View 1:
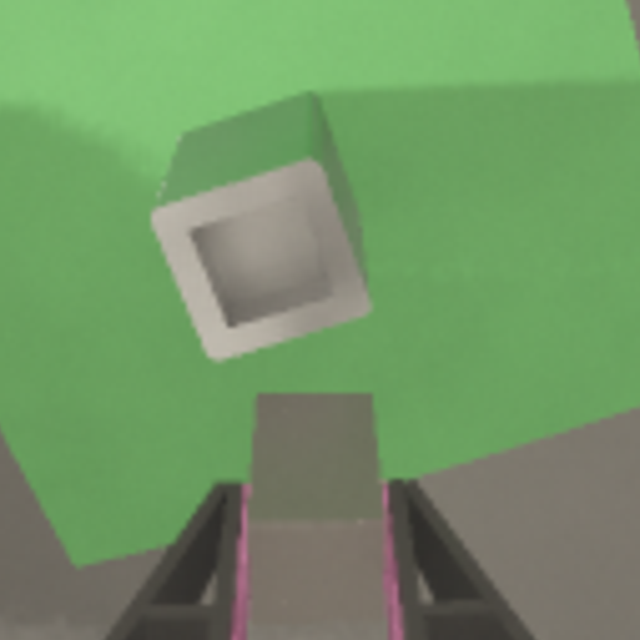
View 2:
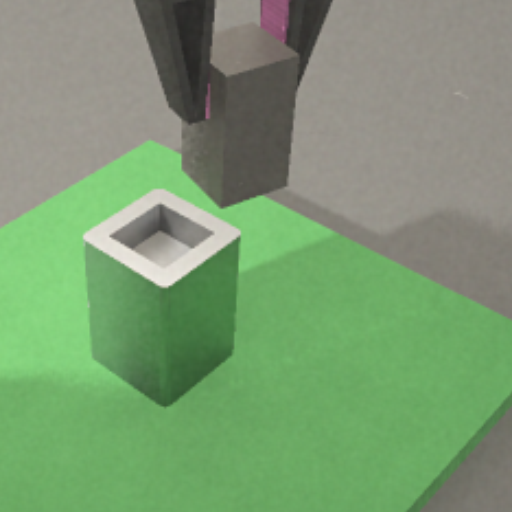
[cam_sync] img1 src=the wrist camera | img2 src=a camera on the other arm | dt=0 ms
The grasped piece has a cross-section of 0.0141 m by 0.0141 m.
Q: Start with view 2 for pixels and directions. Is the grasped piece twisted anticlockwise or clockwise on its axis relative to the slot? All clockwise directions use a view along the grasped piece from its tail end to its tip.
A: Clockwise
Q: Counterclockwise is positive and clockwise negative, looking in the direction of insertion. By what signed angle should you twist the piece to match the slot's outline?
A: +18°
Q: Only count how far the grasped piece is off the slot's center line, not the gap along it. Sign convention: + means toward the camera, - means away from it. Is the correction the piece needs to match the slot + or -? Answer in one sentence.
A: The correction is -.
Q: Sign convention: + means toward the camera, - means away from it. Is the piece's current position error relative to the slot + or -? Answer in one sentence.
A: The error is +.
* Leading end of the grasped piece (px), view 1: [314, 441]
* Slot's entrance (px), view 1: [262, 263]
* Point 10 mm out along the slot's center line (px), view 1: [259, 295]
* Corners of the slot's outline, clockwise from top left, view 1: [187, 230], [297, 194], [335, 296], [228, 329]
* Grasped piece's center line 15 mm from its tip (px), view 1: [315, 512]
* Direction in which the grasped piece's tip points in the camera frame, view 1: [-0.02, -0.31, 0.95]
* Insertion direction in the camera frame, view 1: [-0.02, -0.31, 0.95]
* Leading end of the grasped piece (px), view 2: [233, 178]
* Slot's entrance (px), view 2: [161, 234]
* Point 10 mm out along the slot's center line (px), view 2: [161, 194]
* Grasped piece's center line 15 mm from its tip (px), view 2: [237, 106]
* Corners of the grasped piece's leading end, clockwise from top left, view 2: [181, 169], [245, 149], [287, 186], [221, 209]
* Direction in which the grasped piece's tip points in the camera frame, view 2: [0.02, 0.76, 0.64]
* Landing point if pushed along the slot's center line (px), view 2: [228, 265]
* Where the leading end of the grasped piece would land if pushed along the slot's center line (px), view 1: [313, 361]
